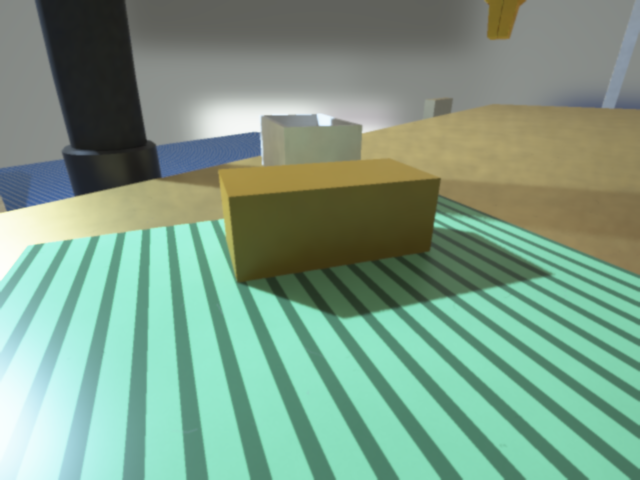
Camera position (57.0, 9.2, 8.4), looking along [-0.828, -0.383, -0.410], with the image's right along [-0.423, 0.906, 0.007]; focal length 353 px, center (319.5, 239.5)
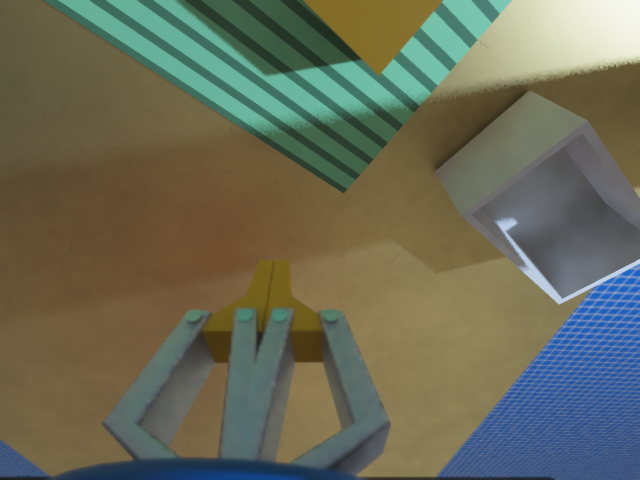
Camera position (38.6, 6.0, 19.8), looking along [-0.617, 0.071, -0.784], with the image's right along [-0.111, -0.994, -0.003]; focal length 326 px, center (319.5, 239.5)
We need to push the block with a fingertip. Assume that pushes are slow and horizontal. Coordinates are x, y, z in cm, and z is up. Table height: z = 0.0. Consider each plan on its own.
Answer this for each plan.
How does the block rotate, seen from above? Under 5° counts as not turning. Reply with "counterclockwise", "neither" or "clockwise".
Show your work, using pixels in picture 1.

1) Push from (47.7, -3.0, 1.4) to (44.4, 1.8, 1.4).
Center of mass: (325, 210)
Path: (152, 257) to (287, 248)
Looking along the push, its line passes 3.1 cm right of the center of mass.
Pushing on the right turns it counterclockwise.
Answer: counterclockwise

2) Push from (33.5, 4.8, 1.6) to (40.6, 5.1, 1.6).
Center of mass: (325, 210)
Path: (406, 192) to (382, 229)
Looking along the push, its line passes 3.2 cm left of the center of mass.
Pushing on the left turns it clockwise.
Answer: clockwise

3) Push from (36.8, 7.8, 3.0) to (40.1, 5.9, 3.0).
Center of mass: (325, 210)
Path: (450, 189) to (402, 202)
Looking along the push, its line passes 3.3 cm left of the center of mass.
Pushing on the left turns it clockwise.
Answer: clockwise

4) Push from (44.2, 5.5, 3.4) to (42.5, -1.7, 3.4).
Center of mass: (325, 210)
Path: (370, 220) to (245, 187)
Looking along the push, its line passes 2.7 cm left of the center of mass.
Pushing on the left turns it clockwise.
Answer: clockwise
